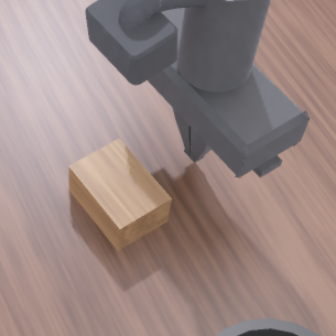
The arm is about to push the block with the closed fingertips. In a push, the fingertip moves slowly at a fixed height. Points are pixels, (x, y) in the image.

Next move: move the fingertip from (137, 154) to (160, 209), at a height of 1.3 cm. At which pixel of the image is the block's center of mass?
(118, 194)

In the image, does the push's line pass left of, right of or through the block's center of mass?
Right of it

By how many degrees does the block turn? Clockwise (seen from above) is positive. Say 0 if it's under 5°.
11
